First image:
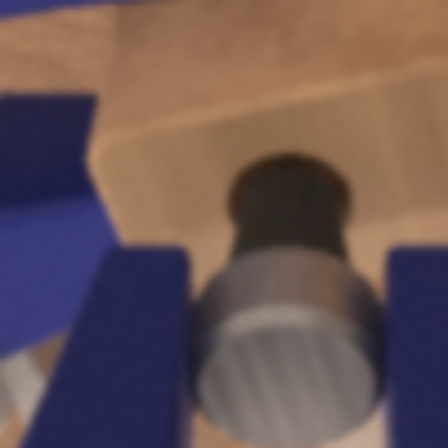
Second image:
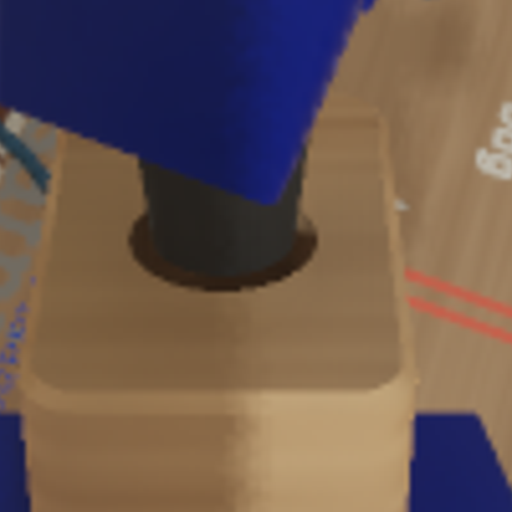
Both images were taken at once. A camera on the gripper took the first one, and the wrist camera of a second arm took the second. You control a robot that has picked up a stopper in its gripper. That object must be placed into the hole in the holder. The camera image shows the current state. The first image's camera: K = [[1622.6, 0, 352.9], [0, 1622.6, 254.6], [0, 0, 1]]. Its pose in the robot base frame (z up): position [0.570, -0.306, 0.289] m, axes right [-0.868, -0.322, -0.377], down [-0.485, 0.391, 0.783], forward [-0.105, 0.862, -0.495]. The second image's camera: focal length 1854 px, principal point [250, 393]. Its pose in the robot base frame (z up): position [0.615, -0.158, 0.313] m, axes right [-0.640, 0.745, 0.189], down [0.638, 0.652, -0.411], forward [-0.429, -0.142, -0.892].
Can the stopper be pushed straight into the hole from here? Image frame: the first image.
Yes. It's lined up and straight, so guide it straight in.
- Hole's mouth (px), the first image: [290, 204]
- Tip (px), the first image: [290, 206]
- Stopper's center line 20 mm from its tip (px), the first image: [287, 359]
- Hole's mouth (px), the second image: [223, 238]
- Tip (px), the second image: [223, 236]
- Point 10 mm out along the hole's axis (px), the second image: [221, 90]
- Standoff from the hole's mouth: 0 mm
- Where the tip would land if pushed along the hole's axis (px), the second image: [223, 238]
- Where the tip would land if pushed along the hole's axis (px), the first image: [290, 205]
